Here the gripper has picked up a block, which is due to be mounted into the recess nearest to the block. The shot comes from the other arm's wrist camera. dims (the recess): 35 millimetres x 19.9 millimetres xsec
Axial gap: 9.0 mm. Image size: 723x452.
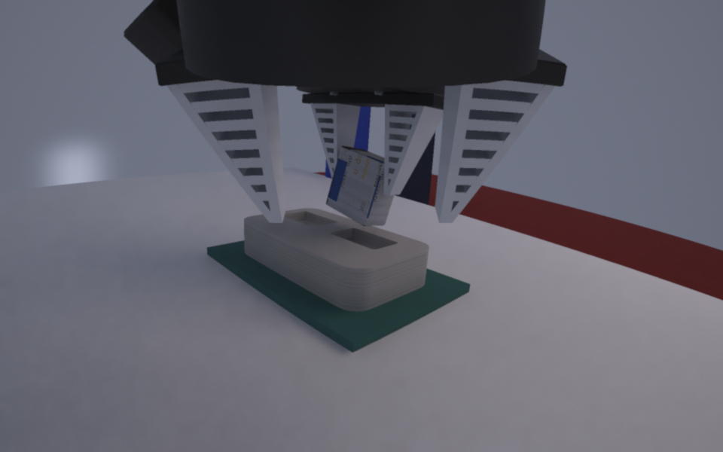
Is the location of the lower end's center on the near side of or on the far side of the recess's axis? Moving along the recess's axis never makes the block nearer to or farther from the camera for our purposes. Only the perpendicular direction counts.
Far side

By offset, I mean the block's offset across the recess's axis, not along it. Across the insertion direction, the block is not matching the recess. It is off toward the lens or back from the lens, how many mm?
Back from the lens, 14.8 mm.

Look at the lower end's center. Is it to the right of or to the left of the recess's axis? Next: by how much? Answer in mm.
Left, 5.6 mm

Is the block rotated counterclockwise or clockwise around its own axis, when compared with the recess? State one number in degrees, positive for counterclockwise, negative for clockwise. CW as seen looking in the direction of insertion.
0

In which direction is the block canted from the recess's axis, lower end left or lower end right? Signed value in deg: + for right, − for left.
-12

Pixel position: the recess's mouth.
(363,237)

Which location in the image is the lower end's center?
(354,214)

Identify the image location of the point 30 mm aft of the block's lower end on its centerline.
(369,164)

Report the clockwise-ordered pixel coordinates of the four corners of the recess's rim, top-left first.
(328,232), (353,227), (399,242), (374,249)

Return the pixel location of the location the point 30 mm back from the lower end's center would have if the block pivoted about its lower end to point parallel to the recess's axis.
(357,162)

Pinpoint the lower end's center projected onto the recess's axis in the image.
(364,221)

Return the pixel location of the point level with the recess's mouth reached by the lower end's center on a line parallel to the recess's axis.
(353,229)
